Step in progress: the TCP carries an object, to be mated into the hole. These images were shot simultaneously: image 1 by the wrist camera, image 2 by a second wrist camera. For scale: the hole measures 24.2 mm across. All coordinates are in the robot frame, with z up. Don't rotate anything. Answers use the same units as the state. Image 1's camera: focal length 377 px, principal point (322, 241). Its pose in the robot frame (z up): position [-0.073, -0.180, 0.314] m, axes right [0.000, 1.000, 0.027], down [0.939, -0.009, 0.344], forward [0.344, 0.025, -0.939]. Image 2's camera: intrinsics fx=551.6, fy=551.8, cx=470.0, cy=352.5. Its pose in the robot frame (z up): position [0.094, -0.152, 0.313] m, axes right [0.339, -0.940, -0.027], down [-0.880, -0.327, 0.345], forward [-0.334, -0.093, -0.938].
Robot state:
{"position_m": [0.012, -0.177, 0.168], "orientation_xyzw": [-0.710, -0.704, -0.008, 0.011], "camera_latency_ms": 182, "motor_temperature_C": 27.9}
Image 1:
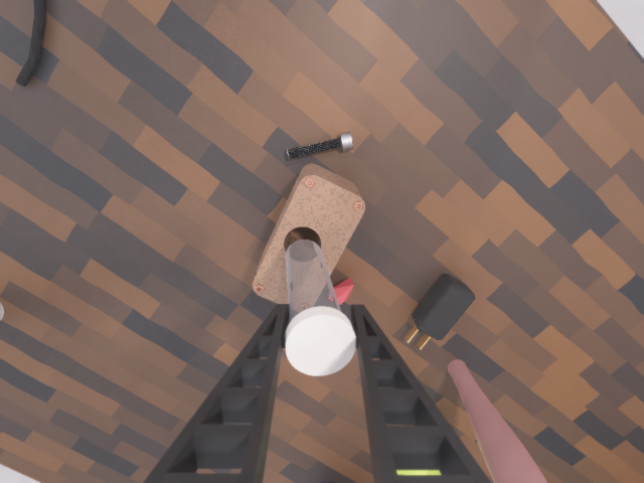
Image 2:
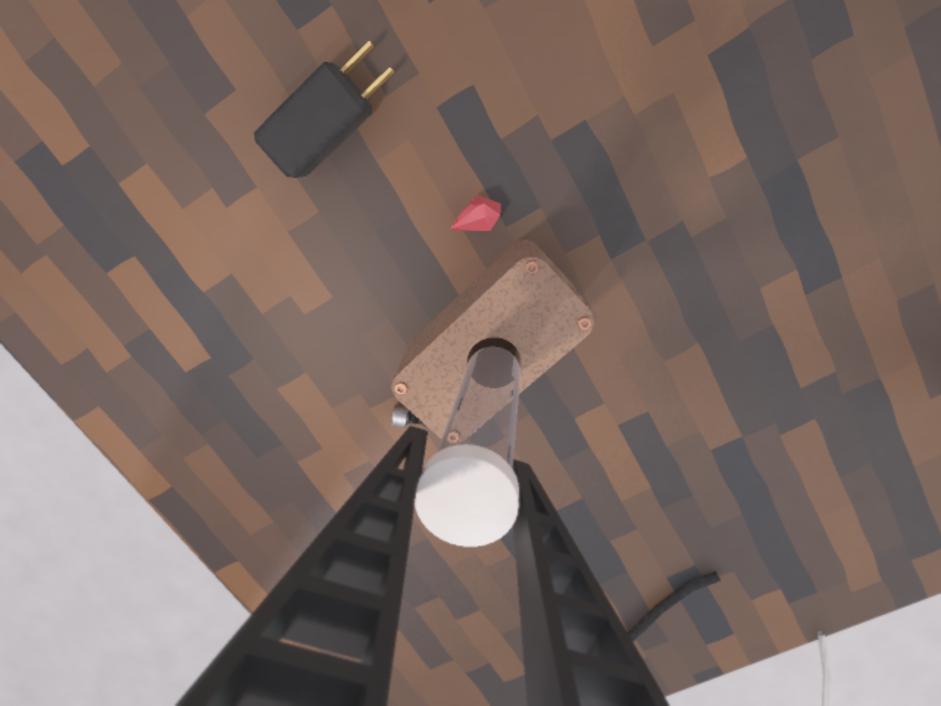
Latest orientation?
[-0.710, -0.704, -0.008, 0.011]

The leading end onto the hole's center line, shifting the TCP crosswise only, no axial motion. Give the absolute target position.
[0.010, -0.178, 0.168]
